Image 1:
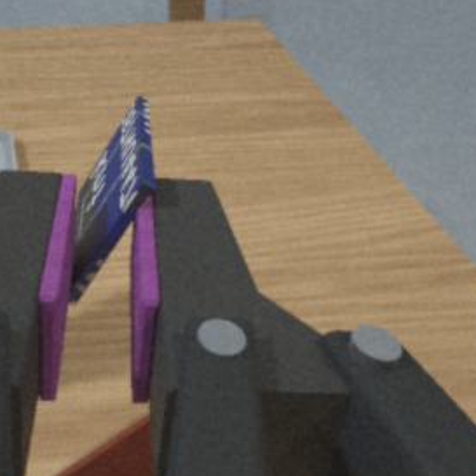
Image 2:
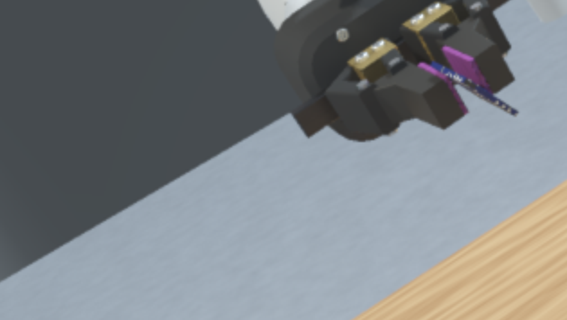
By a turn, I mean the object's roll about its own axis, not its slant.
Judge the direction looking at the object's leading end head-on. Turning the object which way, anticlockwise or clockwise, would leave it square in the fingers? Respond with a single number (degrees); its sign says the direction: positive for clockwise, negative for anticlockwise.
26

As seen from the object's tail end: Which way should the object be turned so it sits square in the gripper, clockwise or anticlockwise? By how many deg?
anticlockwise, 26 degrees

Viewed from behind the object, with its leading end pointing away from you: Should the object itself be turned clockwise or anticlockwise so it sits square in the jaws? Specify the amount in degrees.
anticlockwise, 26 degrees

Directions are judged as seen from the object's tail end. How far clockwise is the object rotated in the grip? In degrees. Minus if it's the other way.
26
